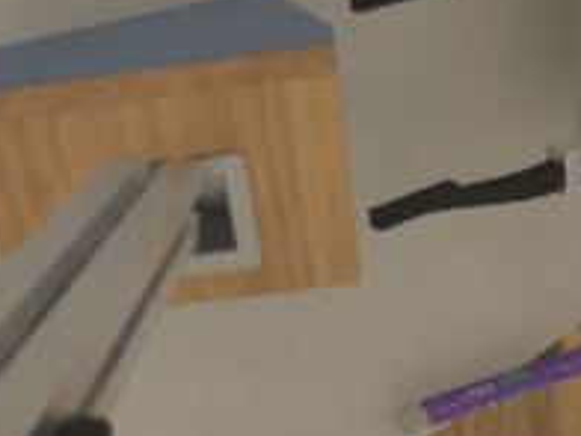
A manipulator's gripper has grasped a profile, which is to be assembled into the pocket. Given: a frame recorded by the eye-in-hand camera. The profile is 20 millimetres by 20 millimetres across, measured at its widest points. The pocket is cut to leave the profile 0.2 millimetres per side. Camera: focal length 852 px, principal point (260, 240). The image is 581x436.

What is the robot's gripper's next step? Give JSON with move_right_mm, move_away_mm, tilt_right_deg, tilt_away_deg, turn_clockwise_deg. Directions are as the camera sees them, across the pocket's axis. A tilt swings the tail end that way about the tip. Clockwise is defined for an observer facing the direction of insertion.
{"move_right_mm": 8.9, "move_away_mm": 11.7, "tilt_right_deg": 7, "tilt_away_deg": 6, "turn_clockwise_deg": -14}
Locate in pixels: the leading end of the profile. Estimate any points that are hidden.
(157, 197)
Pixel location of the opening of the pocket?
(190, 219)
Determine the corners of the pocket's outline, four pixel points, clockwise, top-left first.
(142, 188), (222, 178), (236, 249), (159, 258)
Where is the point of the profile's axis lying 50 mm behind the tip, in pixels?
(95, 284)
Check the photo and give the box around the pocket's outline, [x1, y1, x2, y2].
[142, 178, 236, 258]
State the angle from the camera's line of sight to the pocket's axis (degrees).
28 deg
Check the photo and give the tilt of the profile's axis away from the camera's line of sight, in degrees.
22 deg
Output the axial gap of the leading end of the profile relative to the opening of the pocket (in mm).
15.0 mm
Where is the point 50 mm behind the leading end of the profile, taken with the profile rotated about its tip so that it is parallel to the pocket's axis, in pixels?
(121, 318)
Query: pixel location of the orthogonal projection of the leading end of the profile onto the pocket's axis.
(184, 248)
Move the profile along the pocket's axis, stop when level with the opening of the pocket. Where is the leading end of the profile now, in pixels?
(165, 170)
